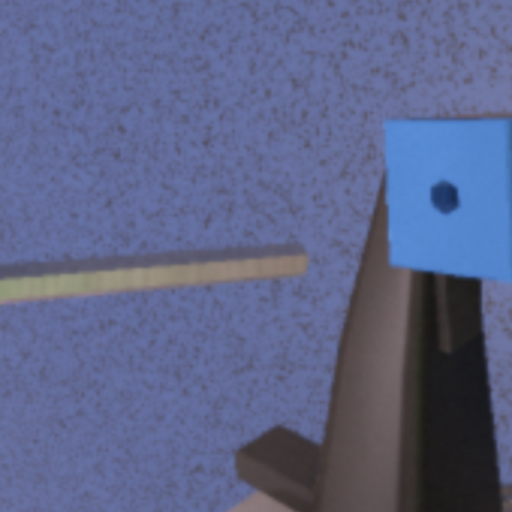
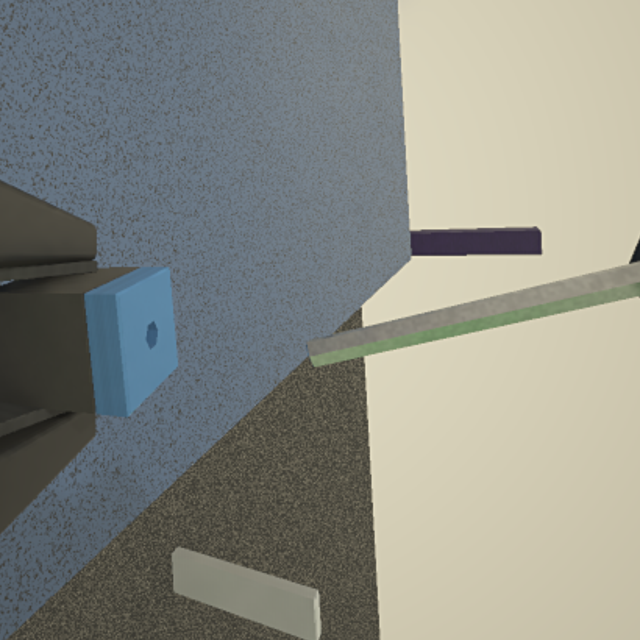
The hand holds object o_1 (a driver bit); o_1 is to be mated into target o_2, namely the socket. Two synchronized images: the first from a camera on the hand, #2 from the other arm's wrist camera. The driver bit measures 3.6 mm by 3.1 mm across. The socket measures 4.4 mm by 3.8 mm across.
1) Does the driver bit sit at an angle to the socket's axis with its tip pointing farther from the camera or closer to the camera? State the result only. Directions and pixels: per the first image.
closer
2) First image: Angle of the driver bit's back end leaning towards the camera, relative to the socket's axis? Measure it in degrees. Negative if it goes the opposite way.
-15
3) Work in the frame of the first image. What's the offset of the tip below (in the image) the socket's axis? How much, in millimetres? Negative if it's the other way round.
4.1
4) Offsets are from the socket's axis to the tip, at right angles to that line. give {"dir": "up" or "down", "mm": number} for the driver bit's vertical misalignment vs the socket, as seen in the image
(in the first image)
{"dir": "down", "mm": 4.1}
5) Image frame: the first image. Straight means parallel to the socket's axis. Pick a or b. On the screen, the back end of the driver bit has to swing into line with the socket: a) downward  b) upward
a
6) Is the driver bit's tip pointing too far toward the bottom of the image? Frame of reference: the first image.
Yes
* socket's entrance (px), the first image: x=444, y=197
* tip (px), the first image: x=301, y=259
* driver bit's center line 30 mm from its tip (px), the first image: x=15, y=283
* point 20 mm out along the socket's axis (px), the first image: x=328, y=213
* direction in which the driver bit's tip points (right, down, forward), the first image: [0.93, 0.00, 0.38]
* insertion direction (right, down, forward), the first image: [0.79, 0.00, 0.61]
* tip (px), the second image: x=310, y=353
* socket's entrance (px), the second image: x=152, y=335
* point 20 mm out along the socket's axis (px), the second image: x=282, y=340
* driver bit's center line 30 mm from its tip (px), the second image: x=575, y=293
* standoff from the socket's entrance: 24.4 mm
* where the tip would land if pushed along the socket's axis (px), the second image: x=139, y=345
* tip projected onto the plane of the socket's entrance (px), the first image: x=447, y=233
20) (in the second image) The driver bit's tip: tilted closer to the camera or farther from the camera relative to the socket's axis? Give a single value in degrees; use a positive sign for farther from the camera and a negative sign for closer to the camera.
4
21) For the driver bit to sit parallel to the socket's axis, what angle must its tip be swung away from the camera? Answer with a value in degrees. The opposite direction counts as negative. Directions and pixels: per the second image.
-4
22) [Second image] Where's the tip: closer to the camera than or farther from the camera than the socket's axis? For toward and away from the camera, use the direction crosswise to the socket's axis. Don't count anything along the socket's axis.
closer
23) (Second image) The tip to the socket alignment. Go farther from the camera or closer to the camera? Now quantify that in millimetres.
farther, 3.9 mm
